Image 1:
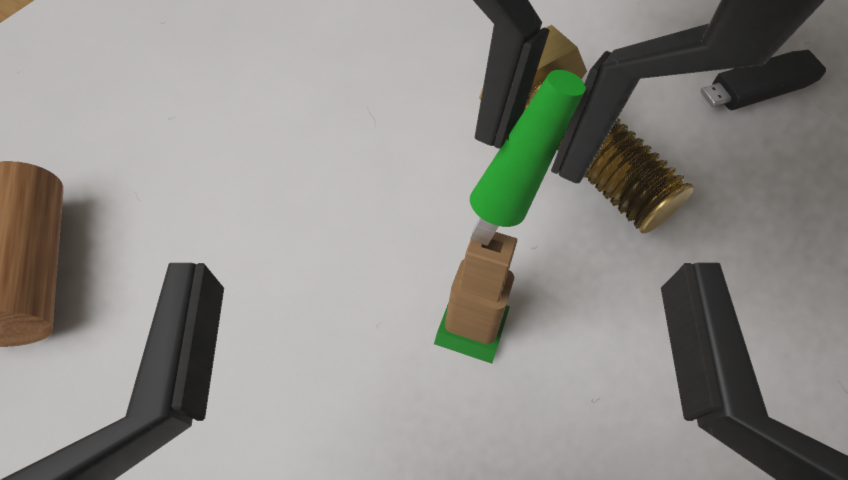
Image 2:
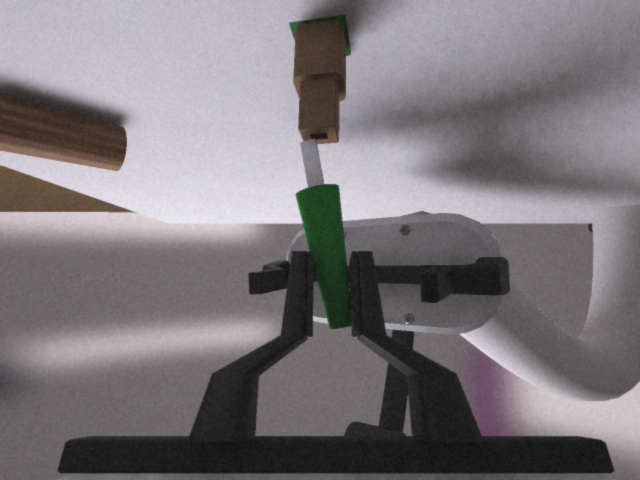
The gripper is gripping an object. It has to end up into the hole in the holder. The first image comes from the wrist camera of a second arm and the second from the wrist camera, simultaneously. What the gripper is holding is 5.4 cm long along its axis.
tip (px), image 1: (479, 237)
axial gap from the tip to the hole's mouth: 1.5 mm

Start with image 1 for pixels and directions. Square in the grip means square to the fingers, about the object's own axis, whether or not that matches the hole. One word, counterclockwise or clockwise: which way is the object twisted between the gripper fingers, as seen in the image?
counterclockwise
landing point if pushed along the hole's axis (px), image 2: (308, 137)
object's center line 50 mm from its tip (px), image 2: (338, 312)

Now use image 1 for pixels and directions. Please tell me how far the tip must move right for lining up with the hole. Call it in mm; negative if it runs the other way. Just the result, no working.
3.3

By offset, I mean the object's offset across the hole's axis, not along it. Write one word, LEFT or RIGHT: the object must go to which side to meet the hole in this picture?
RIGHT
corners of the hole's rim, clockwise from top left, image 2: (309, 134), (326, 132), (328, 138), (312, 140)
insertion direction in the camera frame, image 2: [0.02, -0.97, 0.24]
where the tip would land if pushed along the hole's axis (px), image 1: (479, 241)
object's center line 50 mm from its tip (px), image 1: (557, 99)

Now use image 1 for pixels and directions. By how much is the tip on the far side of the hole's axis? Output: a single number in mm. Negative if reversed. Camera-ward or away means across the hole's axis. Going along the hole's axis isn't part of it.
0.1
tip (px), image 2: (308, 142)
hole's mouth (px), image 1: (492, 244)
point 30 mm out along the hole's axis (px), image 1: (514, 154)

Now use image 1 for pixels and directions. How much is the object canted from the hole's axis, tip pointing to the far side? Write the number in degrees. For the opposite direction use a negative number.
8.1

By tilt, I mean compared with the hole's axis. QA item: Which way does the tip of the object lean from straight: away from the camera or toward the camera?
The tip leans 8.1° away from the camera.
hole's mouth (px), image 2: (319, 136)
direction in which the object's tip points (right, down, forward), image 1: [-0.18, 0.46, 0.87]
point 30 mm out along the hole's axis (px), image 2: (317, 234)

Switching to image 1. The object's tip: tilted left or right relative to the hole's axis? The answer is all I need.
left

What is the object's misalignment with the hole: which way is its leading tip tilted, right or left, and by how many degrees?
Left, 9.1 degrees
